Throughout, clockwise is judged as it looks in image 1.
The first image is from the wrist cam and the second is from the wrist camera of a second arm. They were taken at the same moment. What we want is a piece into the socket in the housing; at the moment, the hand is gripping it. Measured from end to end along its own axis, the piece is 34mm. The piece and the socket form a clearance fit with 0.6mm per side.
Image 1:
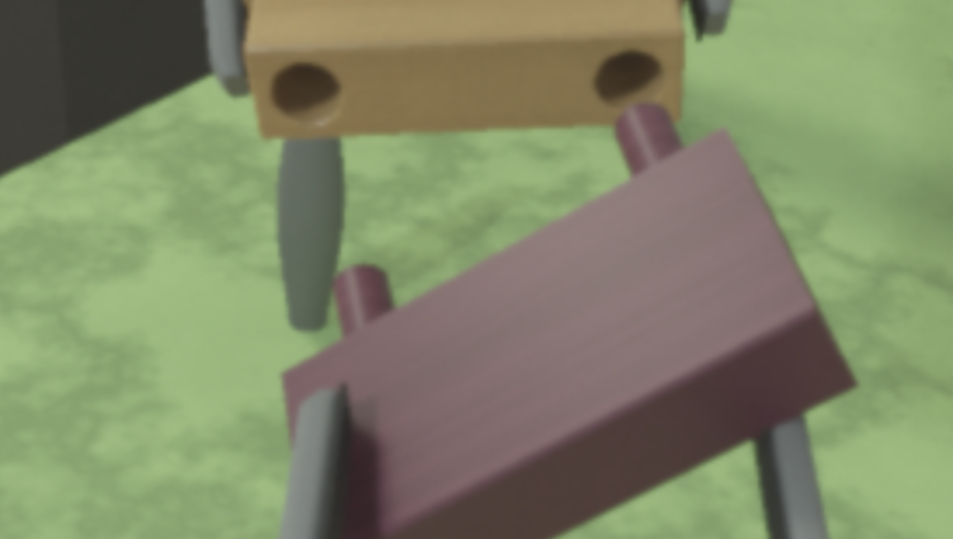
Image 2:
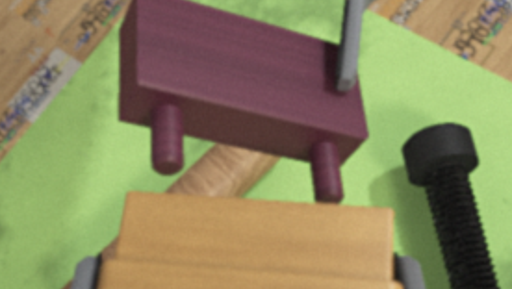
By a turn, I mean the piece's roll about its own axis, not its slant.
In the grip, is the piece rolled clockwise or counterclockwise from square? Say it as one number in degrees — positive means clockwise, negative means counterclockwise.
-27

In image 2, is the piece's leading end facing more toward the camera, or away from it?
Toward

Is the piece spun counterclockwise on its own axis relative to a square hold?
Yes
